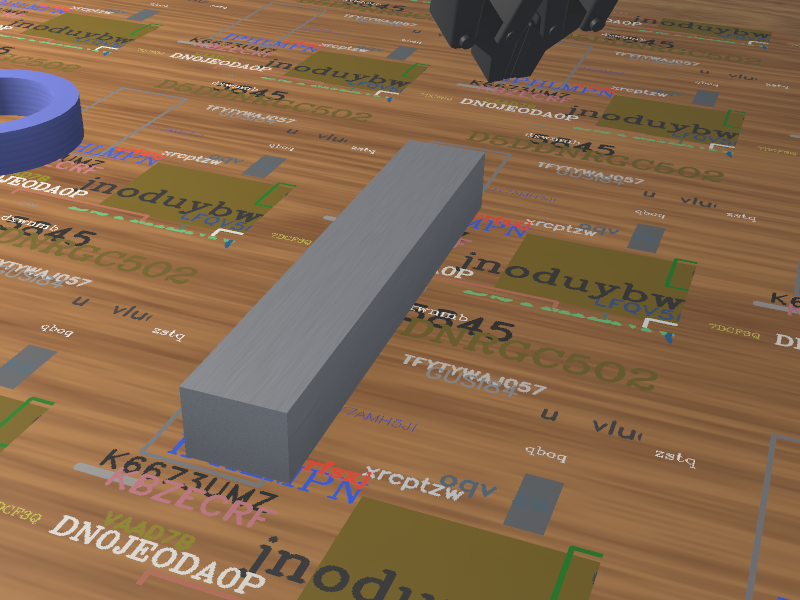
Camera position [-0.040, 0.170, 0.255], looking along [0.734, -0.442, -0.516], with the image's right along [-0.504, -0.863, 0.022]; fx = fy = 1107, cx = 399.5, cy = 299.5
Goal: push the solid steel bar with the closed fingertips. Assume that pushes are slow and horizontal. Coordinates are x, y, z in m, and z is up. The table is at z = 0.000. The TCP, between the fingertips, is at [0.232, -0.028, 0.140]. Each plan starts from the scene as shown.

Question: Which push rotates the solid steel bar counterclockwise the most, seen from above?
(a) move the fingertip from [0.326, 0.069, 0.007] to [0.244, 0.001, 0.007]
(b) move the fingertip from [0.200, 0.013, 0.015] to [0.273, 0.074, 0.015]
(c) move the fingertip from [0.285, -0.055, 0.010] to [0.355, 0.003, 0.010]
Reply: (a)

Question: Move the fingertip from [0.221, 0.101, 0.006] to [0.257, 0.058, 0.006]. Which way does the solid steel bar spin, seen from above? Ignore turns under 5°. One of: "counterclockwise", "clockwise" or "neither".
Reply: neither

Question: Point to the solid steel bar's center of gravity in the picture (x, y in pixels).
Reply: [361, 278]

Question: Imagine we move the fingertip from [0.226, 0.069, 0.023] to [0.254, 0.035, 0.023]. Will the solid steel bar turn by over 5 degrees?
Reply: No.

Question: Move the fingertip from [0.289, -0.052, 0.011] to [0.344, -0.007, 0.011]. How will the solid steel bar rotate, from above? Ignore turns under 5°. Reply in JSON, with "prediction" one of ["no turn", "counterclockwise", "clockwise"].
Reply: {"prediction": "clockwise"}

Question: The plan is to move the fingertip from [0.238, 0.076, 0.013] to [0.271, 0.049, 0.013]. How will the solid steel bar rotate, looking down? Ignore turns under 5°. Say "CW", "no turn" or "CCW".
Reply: no turn

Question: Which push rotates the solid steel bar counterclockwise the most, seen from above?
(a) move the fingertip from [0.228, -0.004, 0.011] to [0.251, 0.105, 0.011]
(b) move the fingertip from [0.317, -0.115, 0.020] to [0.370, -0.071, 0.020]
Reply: (b)
